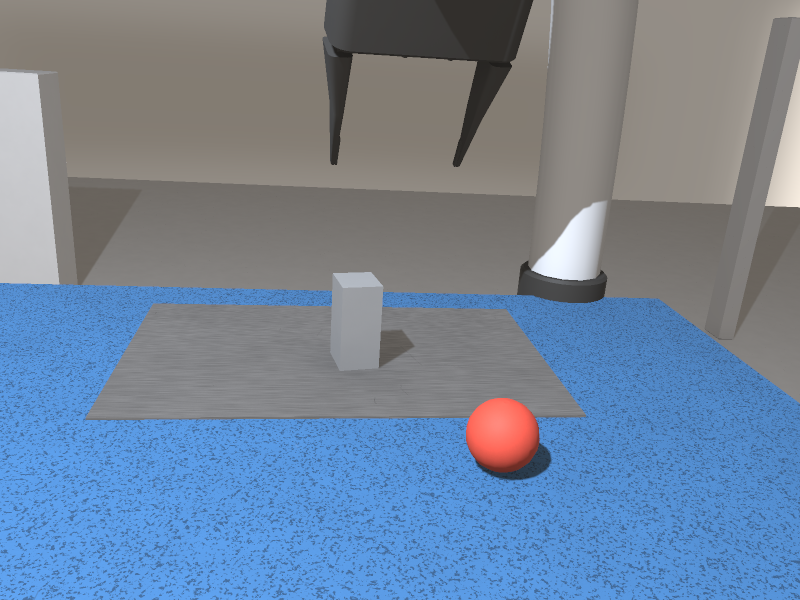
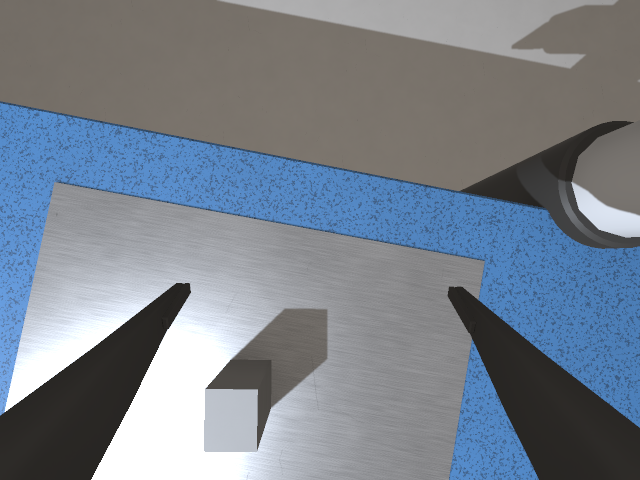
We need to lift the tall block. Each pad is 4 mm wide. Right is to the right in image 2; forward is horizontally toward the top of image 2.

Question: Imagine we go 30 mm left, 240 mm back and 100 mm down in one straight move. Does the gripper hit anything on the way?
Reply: No.
